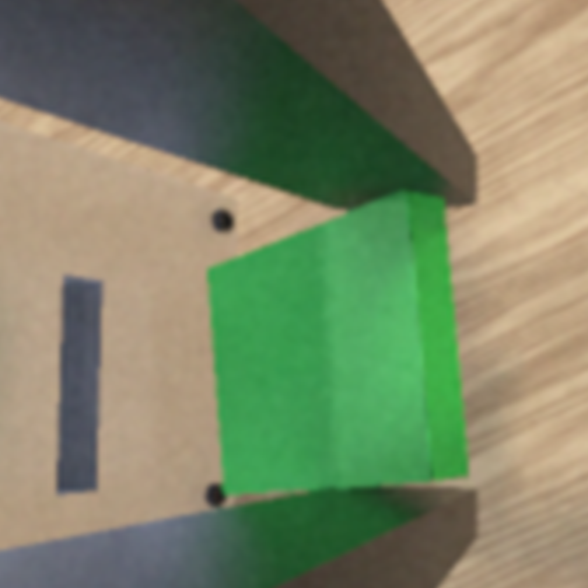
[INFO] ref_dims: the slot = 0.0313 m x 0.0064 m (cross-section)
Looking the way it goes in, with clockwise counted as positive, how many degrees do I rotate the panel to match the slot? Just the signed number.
+2
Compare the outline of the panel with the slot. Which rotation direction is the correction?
Clockwise
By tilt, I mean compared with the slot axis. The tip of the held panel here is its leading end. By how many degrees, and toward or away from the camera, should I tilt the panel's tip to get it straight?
19 degrees, toward the camera.
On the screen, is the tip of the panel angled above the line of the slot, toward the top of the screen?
No
